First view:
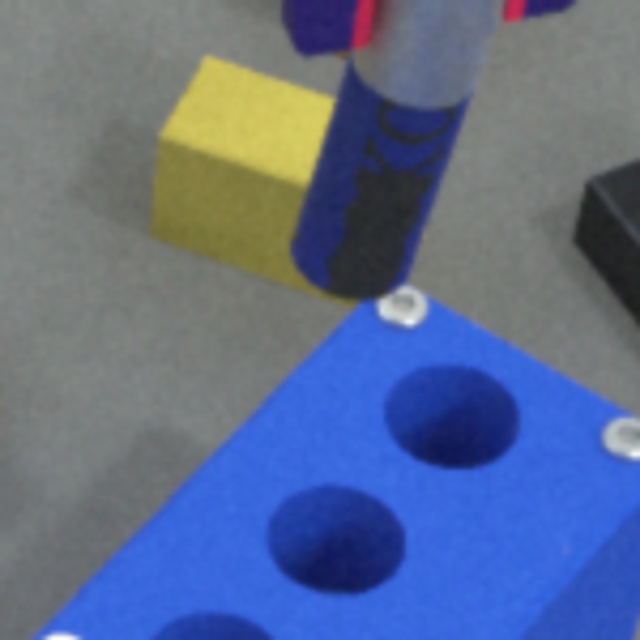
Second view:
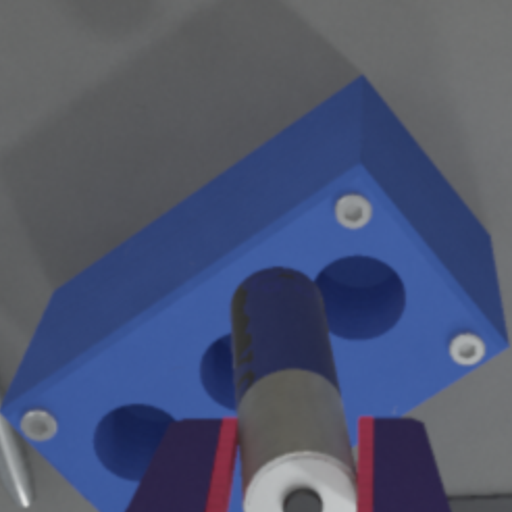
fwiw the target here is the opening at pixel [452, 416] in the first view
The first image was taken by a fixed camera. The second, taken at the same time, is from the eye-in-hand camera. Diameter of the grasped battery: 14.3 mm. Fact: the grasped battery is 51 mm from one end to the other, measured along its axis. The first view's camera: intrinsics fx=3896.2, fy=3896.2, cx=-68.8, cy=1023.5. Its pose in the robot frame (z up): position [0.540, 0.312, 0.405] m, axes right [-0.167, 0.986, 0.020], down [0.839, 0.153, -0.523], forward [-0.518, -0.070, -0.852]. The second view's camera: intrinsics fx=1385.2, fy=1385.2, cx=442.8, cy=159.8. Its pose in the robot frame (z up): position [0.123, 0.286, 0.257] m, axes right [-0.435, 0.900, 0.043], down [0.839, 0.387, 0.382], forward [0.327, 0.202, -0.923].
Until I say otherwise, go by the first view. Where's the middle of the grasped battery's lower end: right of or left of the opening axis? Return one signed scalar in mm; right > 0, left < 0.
-15

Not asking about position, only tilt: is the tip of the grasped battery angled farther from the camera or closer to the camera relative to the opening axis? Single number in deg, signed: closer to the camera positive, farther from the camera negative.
3.2

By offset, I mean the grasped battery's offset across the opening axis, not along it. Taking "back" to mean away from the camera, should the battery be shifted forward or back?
forward

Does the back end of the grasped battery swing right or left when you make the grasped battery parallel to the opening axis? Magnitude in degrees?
left, 6.8°

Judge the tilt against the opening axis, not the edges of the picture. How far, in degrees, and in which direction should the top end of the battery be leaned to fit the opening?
6.8° to the left
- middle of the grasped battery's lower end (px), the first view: (349,258)
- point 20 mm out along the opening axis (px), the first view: (475,302)
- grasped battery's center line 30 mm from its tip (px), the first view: (413,65)
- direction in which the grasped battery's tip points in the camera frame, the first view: [-0.15, 0.54, 0.83]
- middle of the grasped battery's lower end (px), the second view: (276,306)
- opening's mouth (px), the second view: (358,298)
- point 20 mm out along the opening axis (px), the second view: (356,358)
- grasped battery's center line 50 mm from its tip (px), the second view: (302,503)
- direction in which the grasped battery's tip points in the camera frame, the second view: [-0.17, -0.38, 0.91]
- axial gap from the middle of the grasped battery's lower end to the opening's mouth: 21 mm
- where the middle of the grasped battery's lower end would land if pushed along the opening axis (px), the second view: (284,248)
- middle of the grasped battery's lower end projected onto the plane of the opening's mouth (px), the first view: (330,376)

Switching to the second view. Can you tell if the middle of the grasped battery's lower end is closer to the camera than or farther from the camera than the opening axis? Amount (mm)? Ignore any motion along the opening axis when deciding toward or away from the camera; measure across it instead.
closer, 8 mm

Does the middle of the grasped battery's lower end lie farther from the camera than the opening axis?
no
